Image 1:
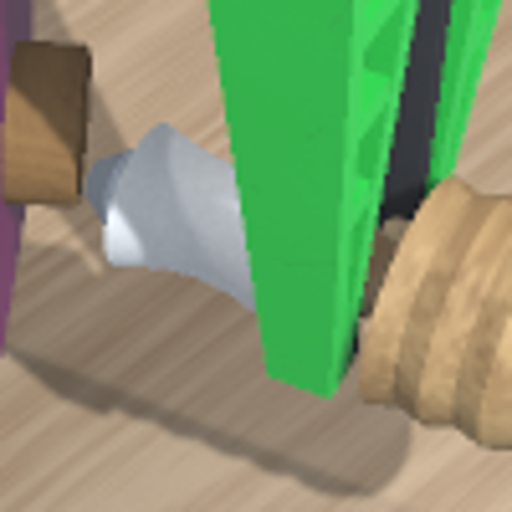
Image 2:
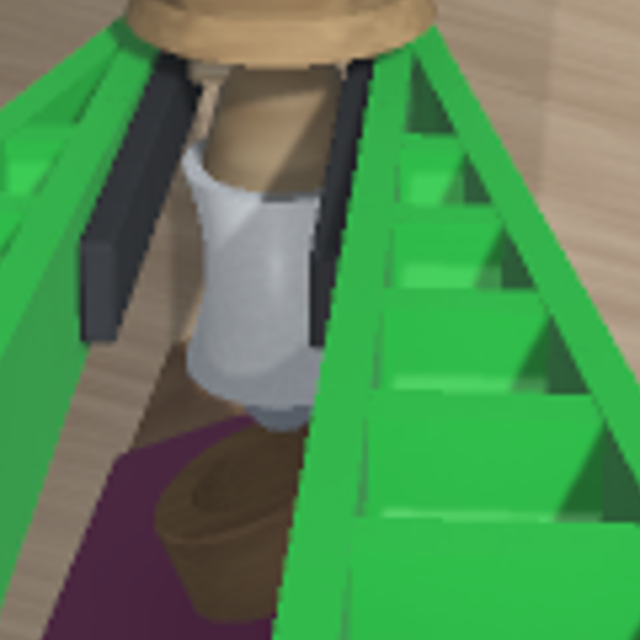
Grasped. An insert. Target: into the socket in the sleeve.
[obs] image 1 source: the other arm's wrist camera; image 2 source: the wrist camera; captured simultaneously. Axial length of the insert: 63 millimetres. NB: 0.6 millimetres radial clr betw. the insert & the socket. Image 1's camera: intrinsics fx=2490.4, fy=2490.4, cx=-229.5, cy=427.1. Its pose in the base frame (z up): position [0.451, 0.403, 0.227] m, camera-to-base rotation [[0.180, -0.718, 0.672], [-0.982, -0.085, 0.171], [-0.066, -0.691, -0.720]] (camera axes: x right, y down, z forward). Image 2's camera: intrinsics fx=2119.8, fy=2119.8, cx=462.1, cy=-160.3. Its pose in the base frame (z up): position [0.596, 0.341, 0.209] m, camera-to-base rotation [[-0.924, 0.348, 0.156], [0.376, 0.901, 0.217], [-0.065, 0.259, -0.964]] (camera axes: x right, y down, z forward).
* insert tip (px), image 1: [94, 178]
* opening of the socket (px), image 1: [83, 126]
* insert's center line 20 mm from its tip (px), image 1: [266, 239]
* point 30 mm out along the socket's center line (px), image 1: [374, 145]
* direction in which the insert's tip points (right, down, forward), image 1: [-0.83, -0.36, 0.43]
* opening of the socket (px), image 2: [249, 472]
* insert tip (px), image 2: [282, 416]
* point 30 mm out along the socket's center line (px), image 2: [97, 151]
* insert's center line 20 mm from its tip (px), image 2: [282, 195]
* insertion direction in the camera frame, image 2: [0.38, 0.90, 0.22]
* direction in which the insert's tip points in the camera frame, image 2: [-0.02, 0.96, 0.27]
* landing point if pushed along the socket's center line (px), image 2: [289, 432]
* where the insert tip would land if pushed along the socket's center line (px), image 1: [80, 177]
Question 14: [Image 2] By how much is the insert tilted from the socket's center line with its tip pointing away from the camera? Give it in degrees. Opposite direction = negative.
9
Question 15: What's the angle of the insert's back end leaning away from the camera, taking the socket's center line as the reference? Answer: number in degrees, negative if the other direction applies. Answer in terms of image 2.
-9
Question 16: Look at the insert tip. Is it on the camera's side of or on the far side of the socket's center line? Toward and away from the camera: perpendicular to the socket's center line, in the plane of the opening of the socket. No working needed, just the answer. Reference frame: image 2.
far side
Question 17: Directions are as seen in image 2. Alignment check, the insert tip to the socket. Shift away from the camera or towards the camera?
towards
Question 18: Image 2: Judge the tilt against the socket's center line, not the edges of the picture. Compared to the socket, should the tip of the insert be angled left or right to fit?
Right.
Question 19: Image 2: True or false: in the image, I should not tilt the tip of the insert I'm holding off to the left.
True
